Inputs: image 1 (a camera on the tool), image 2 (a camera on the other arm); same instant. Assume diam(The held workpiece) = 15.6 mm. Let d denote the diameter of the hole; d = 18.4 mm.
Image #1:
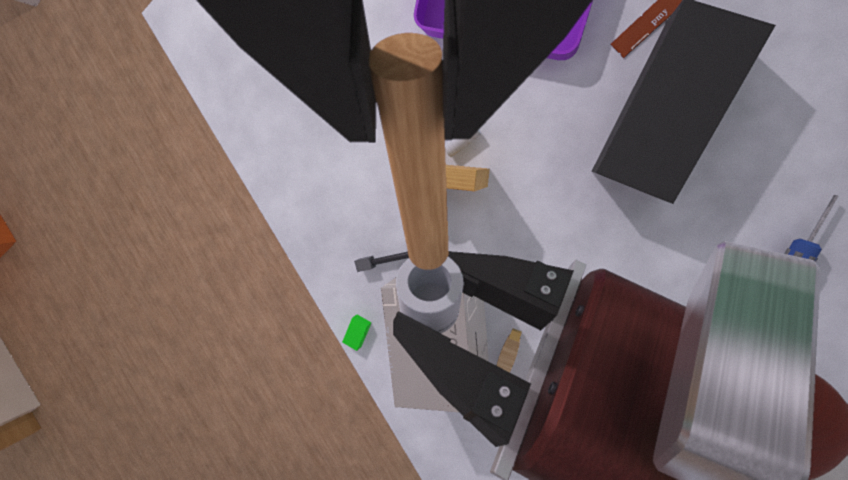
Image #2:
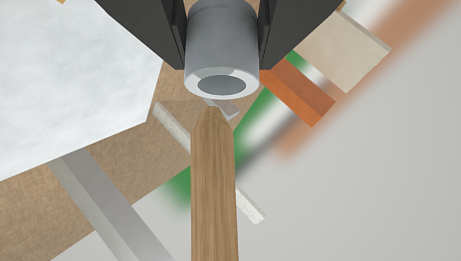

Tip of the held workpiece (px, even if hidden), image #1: (429, 262)
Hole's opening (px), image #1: (429, 281)
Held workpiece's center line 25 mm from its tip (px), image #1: (425, 230)
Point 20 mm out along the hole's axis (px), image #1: (429, 258)
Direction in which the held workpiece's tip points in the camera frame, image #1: [0.07, 0.50, 0.87]
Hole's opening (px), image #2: (221, 86)
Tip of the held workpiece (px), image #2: (211, 108)
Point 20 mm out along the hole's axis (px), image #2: (221, 138)
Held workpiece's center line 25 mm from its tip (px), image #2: (213, 176)
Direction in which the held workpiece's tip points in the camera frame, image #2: [-0.04, -0.98, 0.20]
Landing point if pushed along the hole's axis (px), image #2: (211, 88)
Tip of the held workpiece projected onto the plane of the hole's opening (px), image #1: (429, 271)
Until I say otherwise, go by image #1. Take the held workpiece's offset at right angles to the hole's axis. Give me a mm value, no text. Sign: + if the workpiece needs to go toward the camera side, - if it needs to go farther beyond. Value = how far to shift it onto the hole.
4
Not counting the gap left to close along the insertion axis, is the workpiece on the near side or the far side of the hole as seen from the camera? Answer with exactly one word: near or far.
far
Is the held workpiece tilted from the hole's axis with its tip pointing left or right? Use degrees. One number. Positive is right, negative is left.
3
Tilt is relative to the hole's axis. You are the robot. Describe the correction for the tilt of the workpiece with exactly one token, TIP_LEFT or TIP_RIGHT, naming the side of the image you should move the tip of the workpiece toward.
TIP_LEFT
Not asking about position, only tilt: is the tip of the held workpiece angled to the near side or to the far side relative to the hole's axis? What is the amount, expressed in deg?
Far side, 1 degree
